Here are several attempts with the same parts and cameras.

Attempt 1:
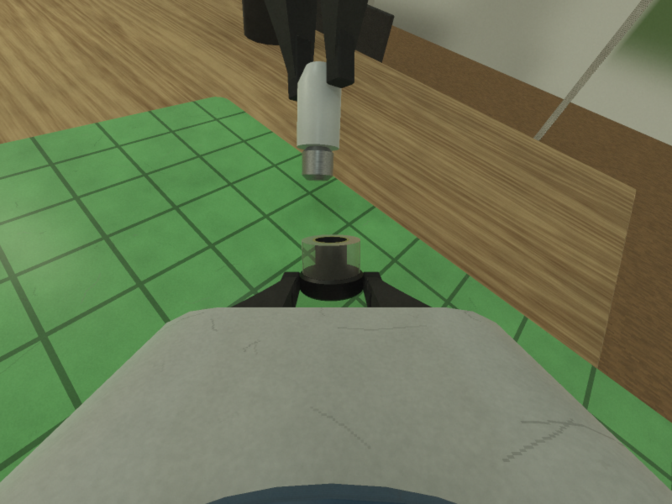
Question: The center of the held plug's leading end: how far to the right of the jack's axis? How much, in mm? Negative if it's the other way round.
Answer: -5.8
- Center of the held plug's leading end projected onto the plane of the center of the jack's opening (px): (318, 238)

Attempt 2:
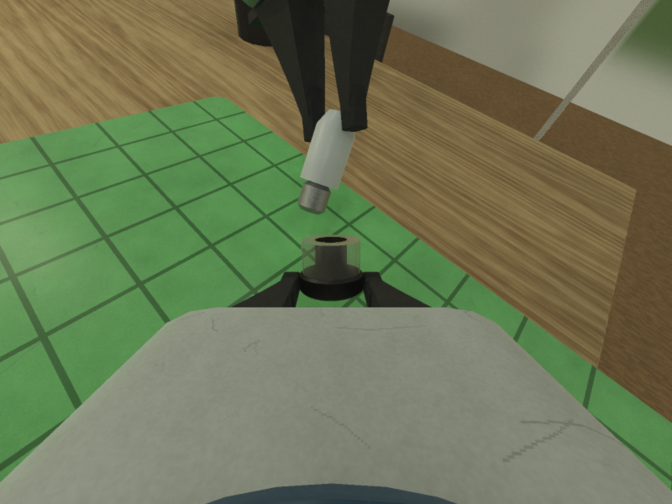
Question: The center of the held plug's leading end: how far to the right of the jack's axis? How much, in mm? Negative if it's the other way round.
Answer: -9.8
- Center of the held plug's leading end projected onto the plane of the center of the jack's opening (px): (310, 235)

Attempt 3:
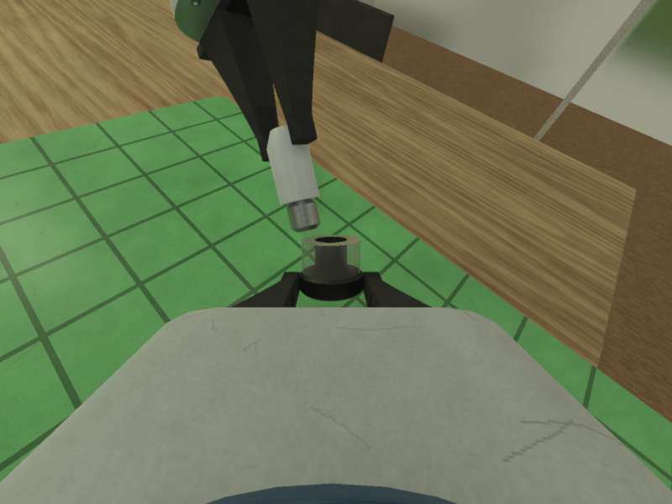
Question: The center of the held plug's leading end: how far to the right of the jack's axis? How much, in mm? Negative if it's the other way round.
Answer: -11.0
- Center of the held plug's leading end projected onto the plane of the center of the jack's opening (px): (307, 237)

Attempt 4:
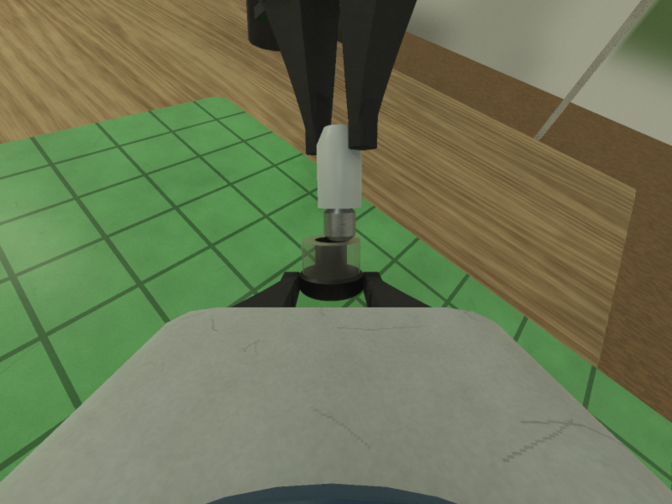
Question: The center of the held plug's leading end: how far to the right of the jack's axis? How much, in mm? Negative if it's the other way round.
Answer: 4.0
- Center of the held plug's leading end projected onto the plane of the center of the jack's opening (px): (339, 241)

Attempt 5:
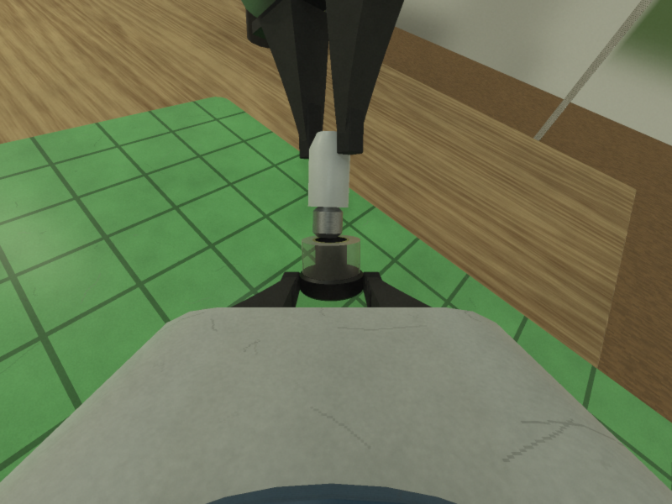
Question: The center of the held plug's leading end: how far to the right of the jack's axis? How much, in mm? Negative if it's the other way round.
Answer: -1.7
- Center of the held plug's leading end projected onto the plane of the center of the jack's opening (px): (327, 237)

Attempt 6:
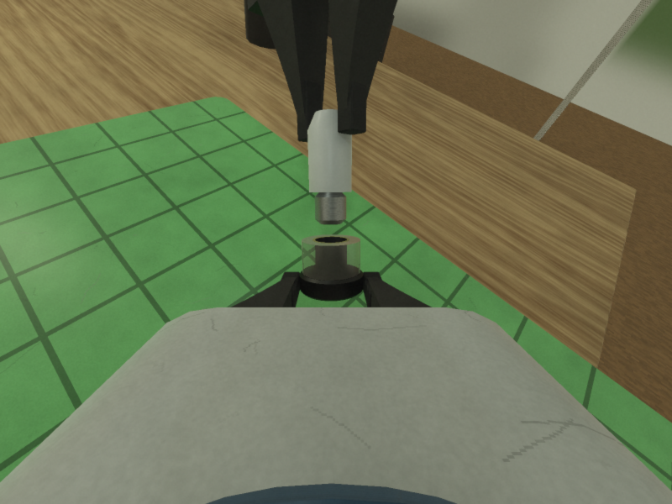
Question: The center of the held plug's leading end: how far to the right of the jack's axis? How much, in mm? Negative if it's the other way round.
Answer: 0.0
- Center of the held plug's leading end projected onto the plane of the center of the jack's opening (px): (330, 239)

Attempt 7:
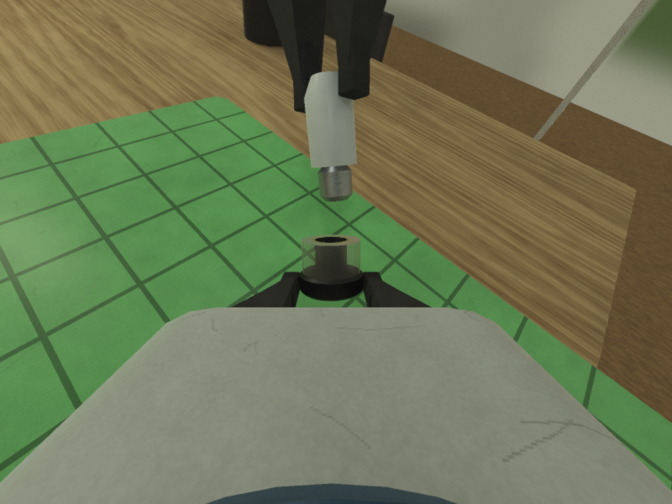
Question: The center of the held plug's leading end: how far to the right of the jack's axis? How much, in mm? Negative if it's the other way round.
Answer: 2.7
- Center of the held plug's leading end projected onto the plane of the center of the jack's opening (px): (336, 241)

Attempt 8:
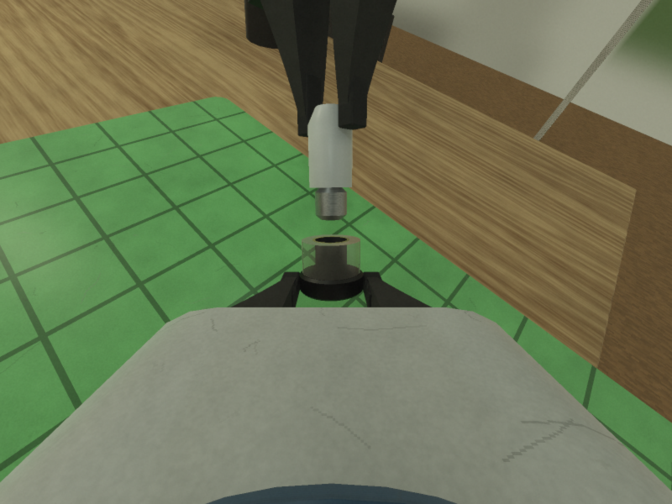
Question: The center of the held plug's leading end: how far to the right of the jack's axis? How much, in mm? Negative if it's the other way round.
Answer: 0.2
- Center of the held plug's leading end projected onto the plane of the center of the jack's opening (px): (331, 239)
